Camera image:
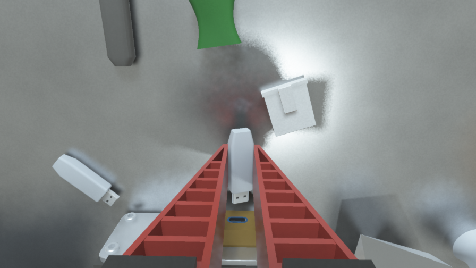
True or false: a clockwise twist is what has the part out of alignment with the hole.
False
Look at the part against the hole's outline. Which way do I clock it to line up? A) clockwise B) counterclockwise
A
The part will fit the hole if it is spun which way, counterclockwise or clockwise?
clockwise
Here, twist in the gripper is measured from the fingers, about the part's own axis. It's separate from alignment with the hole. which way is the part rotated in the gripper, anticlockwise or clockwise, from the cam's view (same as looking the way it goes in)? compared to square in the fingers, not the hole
anticlockwise
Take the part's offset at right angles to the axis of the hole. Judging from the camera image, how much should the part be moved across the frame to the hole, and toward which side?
1.3 mm toward the left
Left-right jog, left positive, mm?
1.3 mm
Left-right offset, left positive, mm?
-1.3 mm
